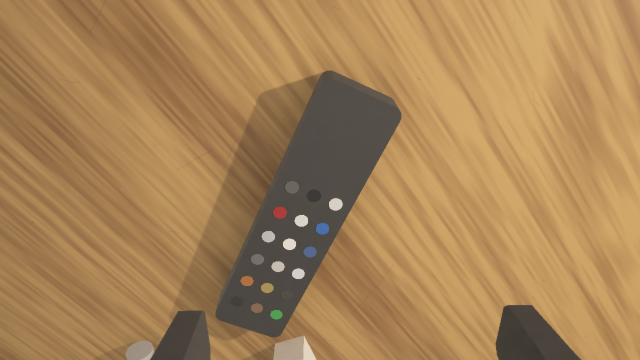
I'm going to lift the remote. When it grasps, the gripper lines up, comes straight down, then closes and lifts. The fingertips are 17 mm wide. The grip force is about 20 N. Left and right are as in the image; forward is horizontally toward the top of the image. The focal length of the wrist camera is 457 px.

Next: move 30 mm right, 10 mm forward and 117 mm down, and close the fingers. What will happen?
A finger hits the remote on the way in.

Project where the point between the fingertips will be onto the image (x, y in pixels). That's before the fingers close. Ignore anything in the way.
[396, 137]

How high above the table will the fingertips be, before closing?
10 mm

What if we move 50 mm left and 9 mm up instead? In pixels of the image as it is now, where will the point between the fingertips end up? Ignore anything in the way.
[160, 355]

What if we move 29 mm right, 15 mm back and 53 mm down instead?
[414, 255]

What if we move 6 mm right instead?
[375, 327]

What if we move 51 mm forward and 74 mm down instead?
[342, 73]
